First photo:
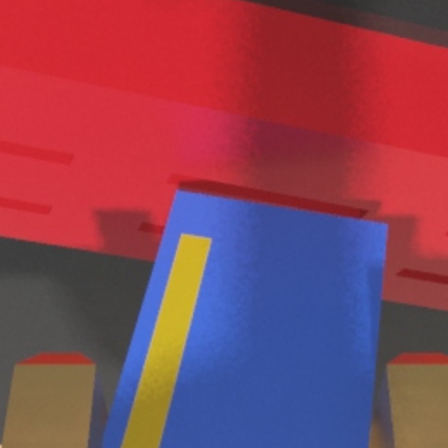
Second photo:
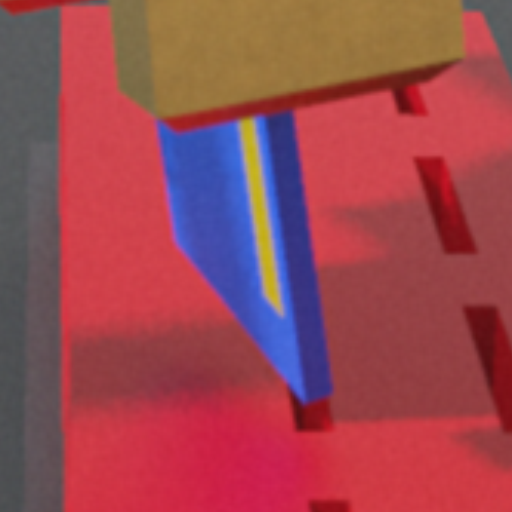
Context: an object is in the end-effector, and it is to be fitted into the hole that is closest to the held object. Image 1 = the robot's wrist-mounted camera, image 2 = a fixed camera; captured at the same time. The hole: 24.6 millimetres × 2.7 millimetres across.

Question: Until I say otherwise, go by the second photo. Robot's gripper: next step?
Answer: Swing the object's rear end 9 degrees right and 13 degrees away from the camera, pivoting on its leading end. Twist it 19 degrees clockwise, as seen from its rear end. Move the object 4 mm right. Then guide it straight in.
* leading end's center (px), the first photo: (280, 211)
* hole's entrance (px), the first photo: (269, 197)
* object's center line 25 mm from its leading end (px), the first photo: (240, 419)
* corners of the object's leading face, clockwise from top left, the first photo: (177, 189), (387, 222), (385, 234), (177, 200)
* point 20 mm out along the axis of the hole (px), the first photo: (265, 369)
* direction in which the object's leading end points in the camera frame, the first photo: [0.18, -0.62, 0.76]
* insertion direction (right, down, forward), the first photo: [0.04, -0.79, 0.61]
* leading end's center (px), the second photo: (251, 317)
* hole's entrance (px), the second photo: (302, 364)
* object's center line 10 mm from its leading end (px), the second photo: (233, 197)
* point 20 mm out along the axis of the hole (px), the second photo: (313, 94)
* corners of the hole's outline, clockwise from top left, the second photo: (272, 303), (308, 303), (335, 432), (295, 431)
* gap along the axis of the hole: 3 mm
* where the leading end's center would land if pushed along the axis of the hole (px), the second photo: (250, 363)
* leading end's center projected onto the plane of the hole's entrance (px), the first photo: (281, 183)
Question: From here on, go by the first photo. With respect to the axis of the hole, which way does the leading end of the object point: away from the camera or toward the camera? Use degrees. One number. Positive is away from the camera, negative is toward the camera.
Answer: +13
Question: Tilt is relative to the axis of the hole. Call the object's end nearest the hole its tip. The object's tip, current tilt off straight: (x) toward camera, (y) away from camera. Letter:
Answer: y
